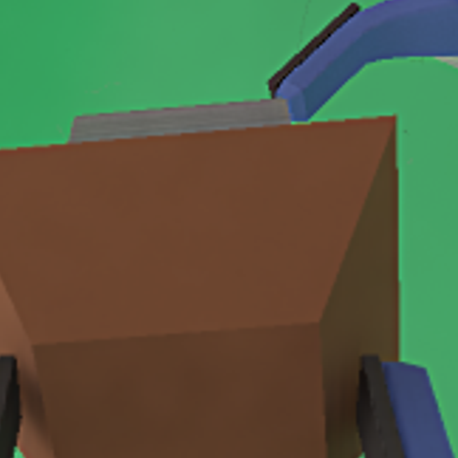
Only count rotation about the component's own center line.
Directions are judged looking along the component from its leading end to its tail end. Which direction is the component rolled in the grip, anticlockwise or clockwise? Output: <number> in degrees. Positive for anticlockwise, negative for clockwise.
-6
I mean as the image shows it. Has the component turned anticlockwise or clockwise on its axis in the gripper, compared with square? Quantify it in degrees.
Anticlockwise, 6°
